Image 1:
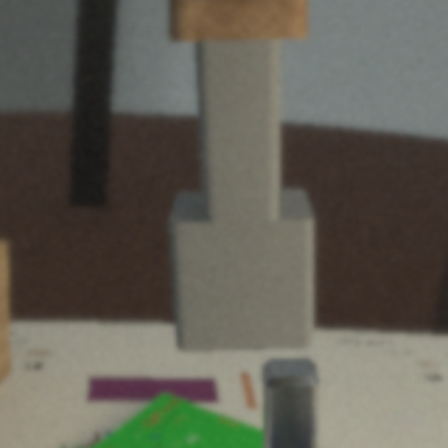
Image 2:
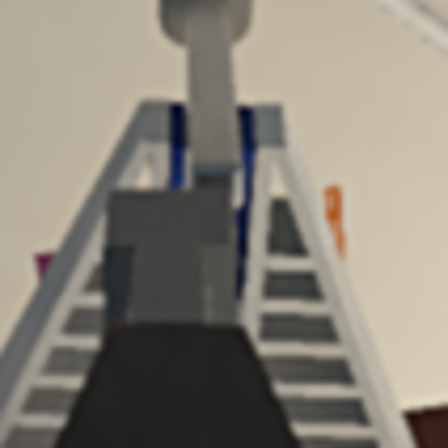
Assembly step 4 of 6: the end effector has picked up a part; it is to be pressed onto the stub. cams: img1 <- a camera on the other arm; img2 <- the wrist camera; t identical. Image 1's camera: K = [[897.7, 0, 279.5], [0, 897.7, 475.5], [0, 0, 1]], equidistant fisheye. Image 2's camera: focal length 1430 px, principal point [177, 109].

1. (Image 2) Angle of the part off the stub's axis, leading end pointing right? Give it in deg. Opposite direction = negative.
0
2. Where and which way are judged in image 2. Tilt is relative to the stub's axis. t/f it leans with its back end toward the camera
true
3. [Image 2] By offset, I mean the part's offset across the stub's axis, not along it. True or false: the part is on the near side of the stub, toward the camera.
False
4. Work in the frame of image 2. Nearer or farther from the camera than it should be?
farther
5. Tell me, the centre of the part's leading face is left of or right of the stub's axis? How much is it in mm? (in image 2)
4.9 mm left
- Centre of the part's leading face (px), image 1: [244, 326]
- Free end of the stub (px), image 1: [290, 366]
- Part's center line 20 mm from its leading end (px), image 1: [239, 131]
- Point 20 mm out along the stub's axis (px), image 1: [290, 187]
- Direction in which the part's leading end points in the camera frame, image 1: [0.01, 0.86, 0.51]
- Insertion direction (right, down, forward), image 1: [0.01, 0.83, 0.56]
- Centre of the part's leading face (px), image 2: [170, 243]
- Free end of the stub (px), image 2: [215, 189]
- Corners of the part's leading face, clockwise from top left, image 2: [107, 187], [233, 187], [231, 298], [109, 298]
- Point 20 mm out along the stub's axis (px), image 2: [220, 290]
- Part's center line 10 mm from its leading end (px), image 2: [170, 290]
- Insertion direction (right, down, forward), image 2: [0.00, -0.43, 0.90]
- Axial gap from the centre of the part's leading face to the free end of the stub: 6.3 mm
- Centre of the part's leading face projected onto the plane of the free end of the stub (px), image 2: [170, 214]
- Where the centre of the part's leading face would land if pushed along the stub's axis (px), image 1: [245, 381]
